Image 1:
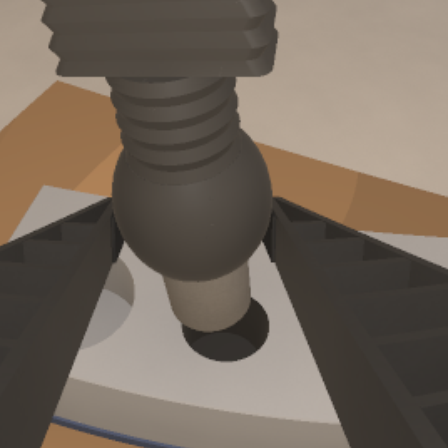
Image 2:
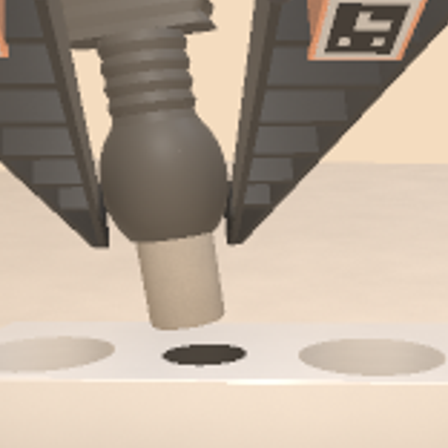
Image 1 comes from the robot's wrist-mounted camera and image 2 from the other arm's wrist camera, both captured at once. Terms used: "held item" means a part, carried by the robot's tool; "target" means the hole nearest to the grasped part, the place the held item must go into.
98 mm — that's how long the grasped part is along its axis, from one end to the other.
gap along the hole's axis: 9.7 mm
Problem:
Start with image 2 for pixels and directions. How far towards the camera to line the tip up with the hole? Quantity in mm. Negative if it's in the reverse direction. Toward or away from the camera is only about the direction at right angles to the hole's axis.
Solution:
1.8
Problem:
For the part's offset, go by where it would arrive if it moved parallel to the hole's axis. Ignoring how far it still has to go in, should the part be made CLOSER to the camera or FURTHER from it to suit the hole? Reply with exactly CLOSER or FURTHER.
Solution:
CLOSER
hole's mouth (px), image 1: (225, 324)
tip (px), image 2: (188, 320)
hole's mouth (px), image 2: (204, 354)
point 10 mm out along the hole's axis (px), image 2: (203, 320)
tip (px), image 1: (210, 299)
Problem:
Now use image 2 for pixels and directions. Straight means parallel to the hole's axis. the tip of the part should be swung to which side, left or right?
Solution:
left
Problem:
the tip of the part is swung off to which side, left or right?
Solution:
right
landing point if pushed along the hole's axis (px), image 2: (189, 353)
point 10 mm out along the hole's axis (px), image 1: (227, 304)
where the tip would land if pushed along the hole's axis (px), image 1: (210, 319)
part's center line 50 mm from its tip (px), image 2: (157, 138)
